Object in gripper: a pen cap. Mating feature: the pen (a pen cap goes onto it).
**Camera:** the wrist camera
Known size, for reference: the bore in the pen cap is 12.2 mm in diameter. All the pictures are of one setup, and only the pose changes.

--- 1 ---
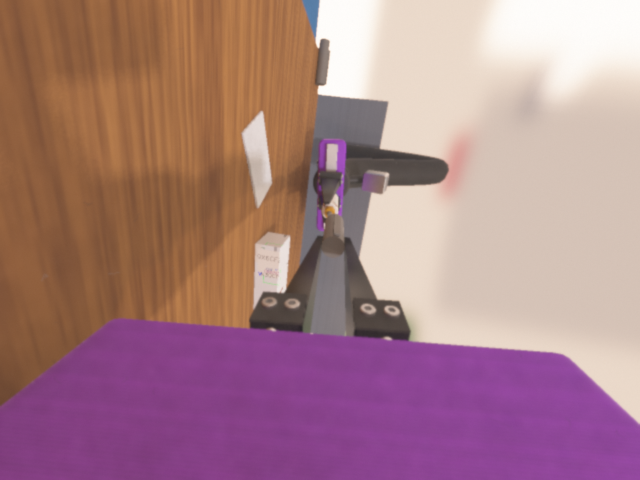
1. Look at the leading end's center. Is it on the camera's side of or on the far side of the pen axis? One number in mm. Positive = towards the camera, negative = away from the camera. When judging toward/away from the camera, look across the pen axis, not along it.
1.2
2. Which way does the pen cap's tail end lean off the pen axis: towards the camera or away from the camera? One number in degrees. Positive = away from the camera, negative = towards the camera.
0.0
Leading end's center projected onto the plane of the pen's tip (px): (334,214)

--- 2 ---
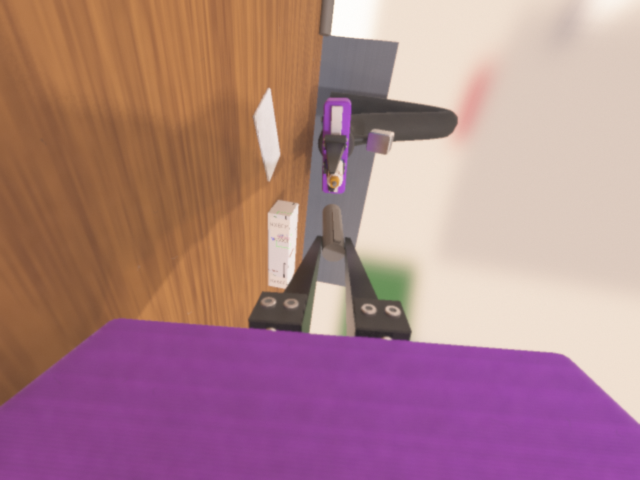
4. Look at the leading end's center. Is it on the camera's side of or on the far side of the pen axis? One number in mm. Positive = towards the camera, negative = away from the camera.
-1.5
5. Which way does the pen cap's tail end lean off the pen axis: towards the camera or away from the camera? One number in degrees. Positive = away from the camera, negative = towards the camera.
2.6
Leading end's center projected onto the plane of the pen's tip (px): (334,186)

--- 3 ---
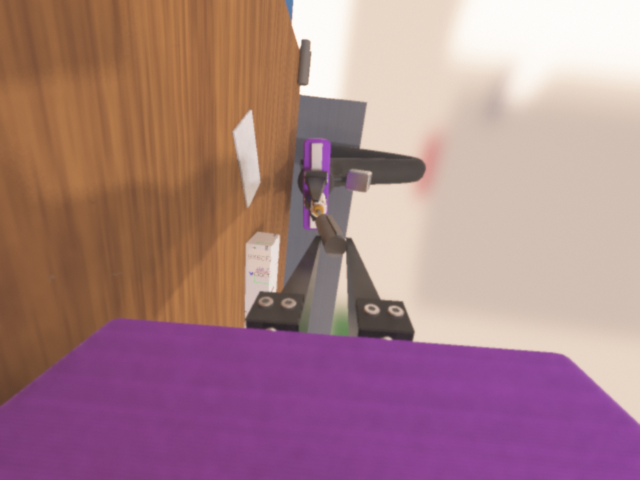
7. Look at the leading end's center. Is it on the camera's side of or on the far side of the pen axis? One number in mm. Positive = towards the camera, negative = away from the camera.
-0.4
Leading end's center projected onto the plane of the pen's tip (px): (323,213)

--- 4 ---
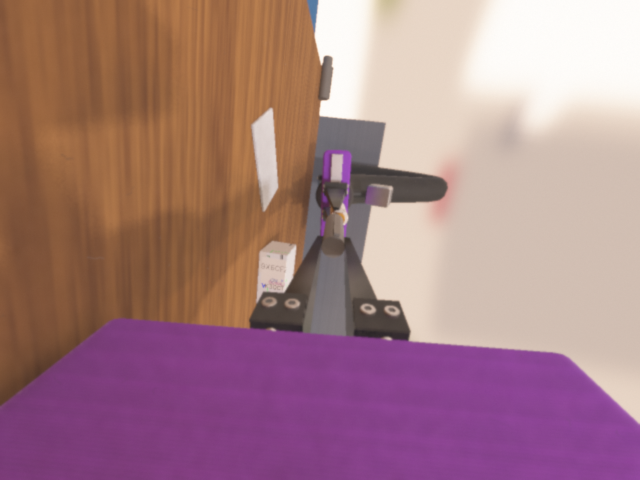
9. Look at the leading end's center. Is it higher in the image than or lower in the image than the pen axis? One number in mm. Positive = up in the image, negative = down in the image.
0.6
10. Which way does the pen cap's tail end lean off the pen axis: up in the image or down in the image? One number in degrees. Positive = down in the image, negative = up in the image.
5.4
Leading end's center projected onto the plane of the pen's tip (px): (334,220)

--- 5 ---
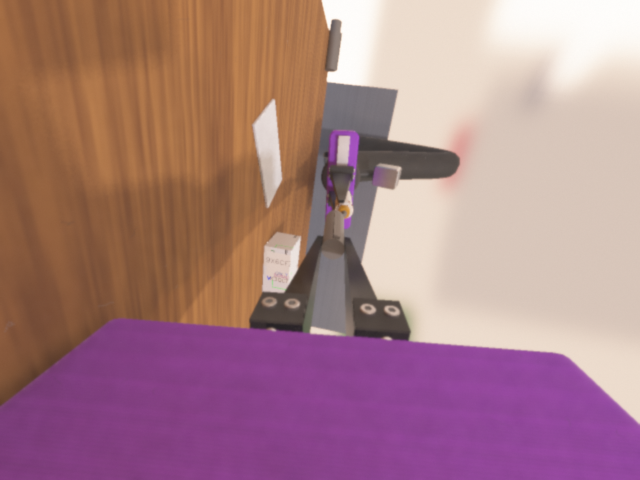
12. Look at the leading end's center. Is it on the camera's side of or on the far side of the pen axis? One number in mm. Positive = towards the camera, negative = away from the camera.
-0.7
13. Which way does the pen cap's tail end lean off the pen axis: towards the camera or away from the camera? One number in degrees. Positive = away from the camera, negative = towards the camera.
2.9
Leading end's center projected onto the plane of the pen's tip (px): (334,216)

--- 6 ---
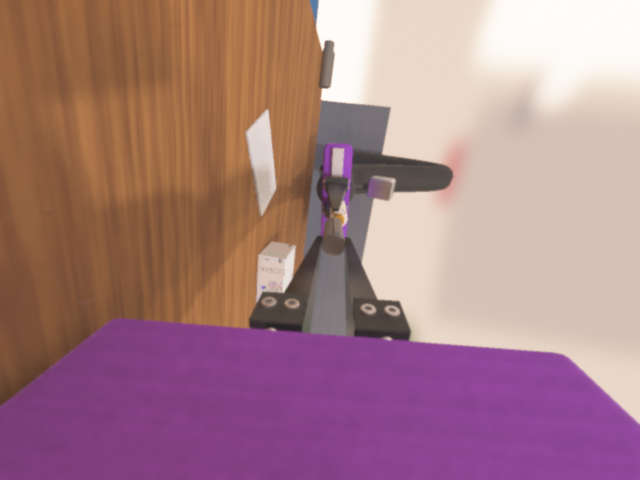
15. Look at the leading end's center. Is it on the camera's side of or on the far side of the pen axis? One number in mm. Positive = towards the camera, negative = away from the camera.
-1.0
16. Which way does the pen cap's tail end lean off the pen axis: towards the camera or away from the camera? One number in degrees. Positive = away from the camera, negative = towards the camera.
-3.2
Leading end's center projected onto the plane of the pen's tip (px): (332,224)
